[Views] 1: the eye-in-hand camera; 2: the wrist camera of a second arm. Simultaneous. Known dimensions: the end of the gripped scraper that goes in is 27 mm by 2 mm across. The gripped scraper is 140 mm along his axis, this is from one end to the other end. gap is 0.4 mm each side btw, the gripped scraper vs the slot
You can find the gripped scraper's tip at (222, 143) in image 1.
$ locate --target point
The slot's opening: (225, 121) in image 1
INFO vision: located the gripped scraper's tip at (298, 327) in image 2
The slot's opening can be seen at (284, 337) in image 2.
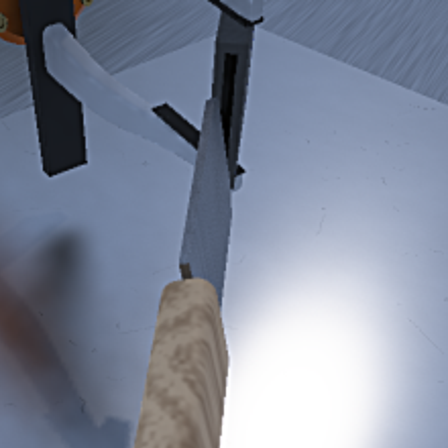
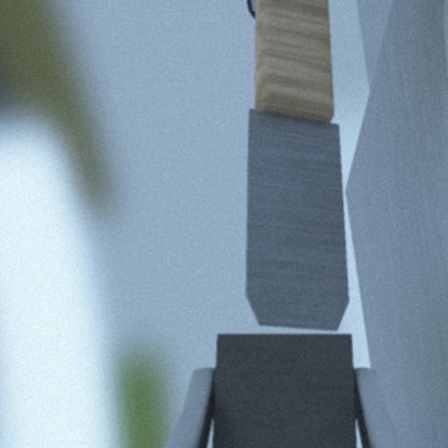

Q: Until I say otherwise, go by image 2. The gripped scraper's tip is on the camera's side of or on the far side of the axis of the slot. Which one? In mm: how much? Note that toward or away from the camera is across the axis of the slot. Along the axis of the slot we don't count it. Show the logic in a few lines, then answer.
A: Image 2: leading end at (298, 327), slot at (284, 337)
Image 1: leading end at (222, 143), slot at (225, 121)
Let g be the gap along the axis, d the offset away from image 2's camera, and s the offset to the right in image 2
s ≈ 3.6 mm
In image 2 it looks 2.4 mm out along the axis: 0.95 g - 0.31 d = 2.4
In image 1 it looks 0.2 mm across the axis (right is positive): 1.0 d + 0.07 s = 0.2
Solving: g = 2.5 mm, d = -0.1 mm
=> Camera's side, 0.1 mm
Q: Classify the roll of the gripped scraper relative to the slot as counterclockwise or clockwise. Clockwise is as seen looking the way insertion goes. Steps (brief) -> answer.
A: Across its leading end, its midline runs from (259, 324) to (337, 330)
Matched to the slot, that would run from (258, 328) to (339, 327)
So it's rolled about 14° counterclockwise
=> Counterclockwise
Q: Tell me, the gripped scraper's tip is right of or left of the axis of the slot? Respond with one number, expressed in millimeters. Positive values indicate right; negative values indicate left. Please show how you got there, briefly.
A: Leading end at (298, 327), slot at (284, 337)
Gap along the axis ≈ 2.5 mm
Pushed straight in, it lands at (298, 337)
Its miss has a component of 14.4 px right
Scale that way ≈ 4.04 px/mm
Offset = 14.4 / 4.04 = 3.6 mm
=> 3.6
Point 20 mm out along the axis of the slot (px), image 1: (217, 170)
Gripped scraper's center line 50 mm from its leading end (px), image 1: (204, 276)
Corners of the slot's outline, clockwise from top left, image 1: (224, 53), (237, 54), (225, 180), (214, 179)
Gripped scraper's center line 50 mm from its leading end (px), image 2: (295, 160)
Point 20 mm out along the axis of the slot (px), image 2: (284, 264)
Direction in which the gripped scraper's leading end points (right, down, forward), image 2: [0.01, 0.94, -0.34]
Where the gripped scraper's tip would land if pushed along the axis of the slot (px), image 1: (223, 137)
